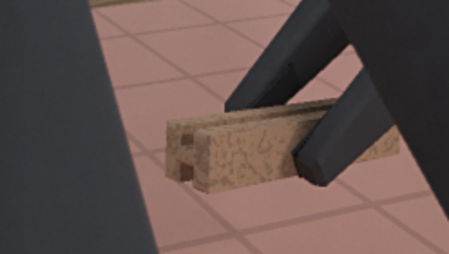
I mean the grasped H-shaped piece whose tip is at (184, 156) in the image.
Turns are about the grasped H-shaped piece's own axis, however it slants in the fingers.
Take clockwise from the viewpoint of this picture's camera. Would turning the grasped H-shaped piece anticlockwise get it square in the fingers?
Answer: no

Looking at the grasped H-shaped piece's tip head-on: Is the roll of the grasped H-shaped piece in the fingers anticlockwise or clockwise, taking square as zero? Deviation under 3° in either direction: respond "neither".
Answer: anticlockwise
